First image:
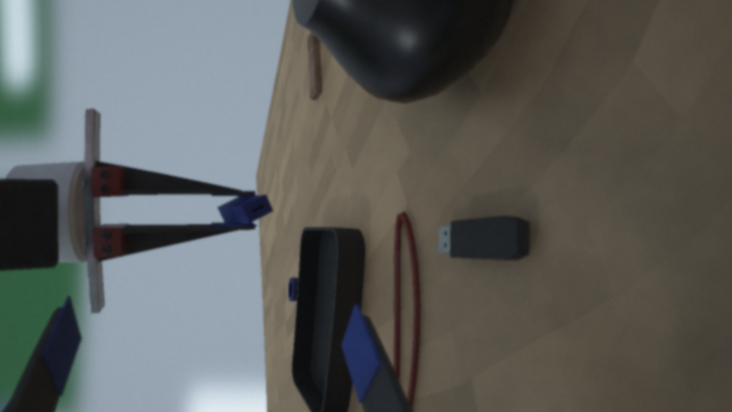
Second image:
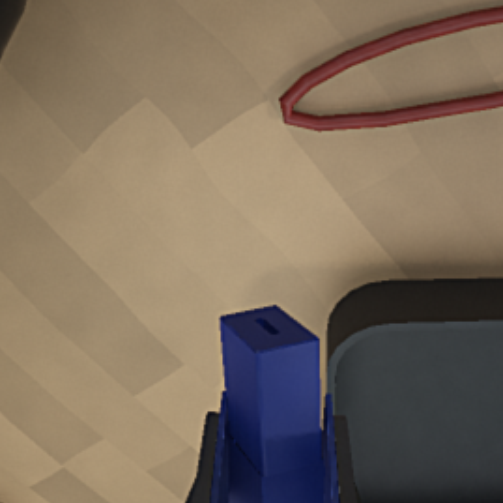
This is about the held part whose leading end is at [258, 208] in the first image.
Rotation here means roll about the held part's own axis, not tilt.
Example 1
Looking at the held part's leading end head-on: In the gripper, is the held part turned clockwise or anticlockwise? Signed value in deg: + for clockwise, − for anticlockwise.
-25
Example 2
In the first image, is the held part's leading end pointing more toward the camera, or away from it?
toward
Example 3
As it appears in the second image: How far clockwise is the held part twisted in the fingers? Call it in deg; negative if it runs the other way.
-25
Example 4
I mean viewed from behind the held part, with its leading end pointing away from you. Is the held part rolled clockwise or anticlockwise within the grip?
clockwise
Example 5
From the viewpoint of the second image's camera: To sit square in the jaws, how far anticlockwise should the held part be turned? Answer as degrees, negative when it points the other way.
-25
